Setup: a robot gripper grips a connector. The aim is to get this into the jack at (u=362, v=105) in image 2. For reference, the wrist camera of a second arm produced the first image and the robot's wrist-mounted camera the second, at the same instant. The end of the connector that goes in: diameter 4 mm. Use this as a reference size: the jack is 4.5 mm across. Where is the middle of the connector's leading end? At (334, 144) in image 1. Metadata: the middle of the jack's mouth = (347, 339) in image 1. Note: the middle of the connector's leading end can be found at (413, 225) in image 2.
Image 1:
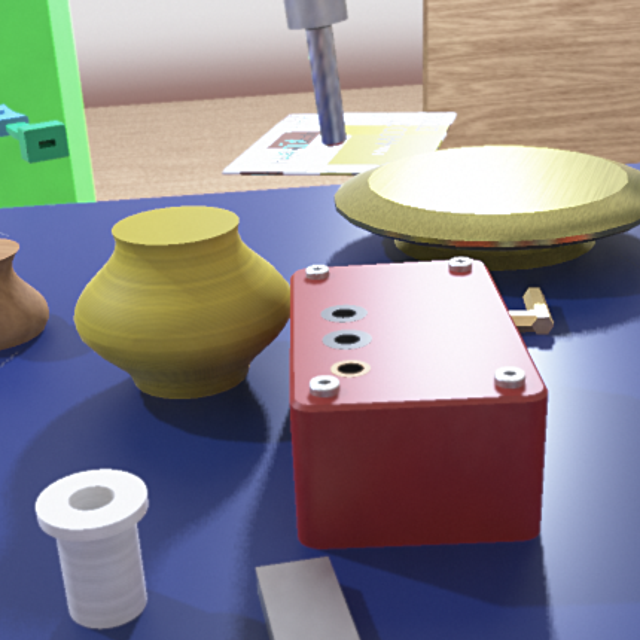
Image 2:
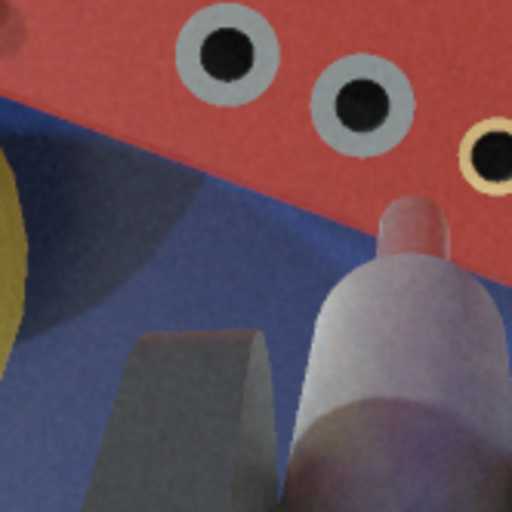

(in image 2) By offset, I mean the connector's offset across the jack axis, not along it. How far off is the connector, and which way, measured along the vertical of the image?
2.4 mm toward the bottom

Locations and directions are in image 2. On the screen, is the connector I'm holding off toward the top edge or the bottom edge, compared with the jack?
bottom
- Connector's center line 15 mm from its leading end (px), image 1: (320, 44)
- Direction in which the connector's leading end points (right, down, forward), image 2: [0.03, -0.09, 1.00]
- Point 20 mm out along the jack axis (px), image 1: (343, 226)

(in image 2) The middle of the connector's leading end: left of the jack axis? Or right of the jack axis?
Right

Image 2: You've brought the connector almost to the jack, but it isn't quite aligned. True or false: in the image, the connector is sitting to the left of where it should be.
False
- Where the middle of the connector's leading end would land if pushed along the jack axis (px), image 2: (404, 134)

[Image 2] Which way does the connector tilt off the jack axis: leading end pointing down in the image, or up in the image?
Up

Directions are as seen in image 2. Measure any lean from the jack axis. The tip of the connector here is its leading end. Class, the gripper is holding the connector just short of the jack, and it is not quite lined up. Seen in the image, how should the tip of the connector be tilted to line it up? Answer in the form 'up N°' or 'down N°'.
down 5°
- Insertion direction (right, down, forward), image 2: [-0.01, 0.00, 1.00]

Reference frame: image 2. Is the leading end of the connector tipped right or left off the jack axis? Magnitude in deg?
2° right
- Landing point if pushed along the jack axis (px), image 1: (342, 349)

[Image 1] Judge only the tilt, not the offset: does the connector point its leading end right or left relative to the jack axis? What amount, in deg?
6° right
